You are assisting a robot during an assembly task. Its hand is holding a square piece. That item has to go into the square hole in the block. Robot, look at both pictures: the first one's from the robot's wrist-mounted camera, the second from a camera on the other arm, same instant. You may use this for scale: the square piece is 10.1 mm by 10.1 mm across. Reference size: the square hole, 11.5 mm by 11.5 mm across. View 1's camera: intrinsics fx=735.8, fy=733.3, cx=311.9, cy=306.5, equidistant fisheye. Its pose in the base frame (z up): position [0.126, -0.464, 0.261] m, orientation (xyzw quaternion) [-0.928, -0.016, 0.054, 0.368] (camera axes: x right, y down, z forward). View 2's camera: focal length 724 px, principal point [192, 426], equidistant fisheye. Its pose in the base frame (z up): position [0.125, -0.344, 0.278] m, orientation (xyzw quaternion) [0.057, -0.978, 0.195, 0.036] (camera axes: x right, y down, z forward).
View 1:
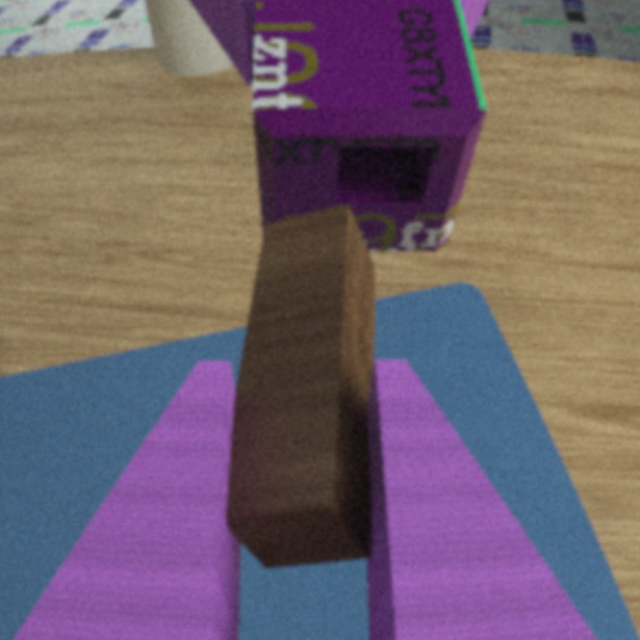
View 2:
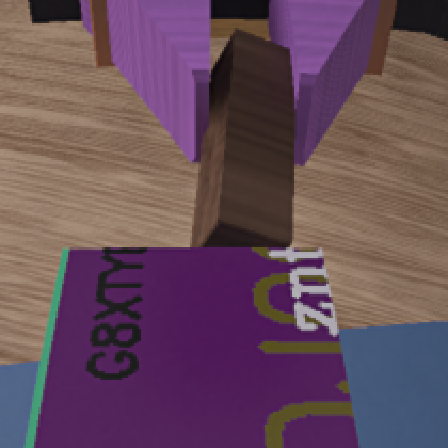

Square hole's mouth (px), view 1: [383, 176]
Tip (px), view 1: [321, 245]
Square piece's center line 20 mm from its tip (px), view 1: [309, 374]
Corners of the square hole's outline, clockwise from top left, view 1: [339, 146], [435, 147], [423, 203], [336, 203]
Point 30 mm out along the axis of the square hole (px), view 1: [404, 401]
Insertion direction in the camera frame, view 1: [-0.03, -0.88, 0.47]
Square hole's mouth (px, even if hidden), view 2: [173, 303]
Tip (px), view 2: [239, 253]
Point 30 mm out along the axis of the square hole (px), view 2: [177, 169]
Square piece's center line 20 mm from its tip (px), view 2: [247, 140]
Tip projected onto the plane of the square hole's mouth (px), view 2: [243, 306]
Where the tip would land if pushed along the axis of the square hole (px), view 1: [318, 178]
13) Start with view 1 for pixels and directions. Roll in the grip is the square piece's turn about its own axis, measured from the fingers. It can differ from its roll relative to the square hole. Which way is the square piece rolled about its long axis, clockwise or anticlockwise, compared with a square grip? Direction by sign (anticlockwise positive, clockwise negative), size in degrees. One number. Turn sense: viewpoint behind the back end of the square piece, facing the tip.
21
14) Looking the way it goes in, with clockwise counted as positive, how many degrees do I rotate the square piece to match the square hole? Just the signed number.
+22
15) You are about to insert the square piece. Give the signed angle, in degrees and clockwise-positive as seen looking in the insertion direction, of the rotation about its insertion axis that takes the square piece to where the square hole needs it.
+22°
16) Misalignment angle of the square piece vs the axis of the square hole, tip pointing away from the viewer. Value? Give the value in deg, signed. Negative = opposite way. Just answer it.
18
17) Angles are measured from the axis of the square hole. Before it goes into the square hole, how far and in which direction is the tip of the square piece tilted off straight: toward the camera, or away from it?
18° away from the camera
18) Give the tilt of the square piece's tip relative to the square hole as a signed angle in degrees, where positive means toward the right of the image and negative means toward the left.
+4°
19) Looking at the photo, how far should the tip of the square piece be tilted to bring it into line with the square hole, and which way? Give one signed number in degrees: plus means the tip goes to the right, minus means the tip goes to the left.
-4°
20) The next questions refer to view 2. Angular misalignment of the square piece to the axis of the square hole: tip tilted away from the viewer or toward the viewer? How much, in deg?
Away, 17°
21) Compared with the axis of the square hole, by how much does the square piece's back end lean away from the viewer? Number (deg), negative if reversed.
-17
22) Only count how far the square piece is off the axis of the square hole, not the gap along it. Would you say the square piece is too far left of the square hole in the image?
No
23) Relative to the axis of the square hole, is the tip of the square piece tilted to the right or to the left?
Left
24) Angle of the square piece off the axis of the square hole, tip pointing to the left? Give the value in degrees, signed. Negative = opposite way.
6
